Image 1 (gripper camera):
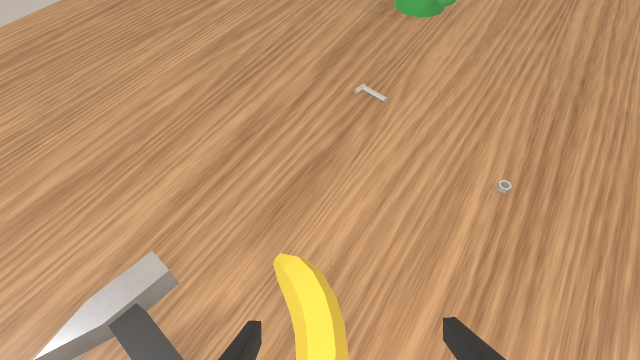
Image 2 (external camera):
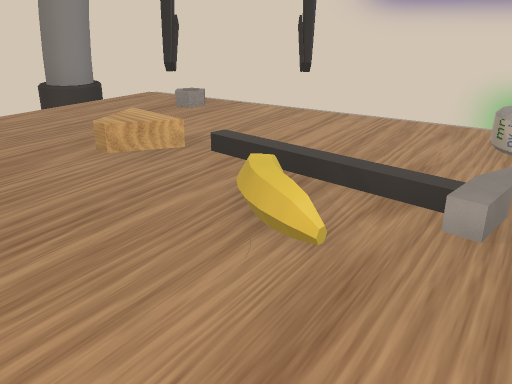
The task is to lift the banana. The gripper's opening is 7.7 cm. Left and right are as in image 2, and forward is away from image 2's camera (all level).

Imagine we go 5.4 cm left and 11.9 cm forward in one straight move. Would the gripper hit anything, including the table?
No
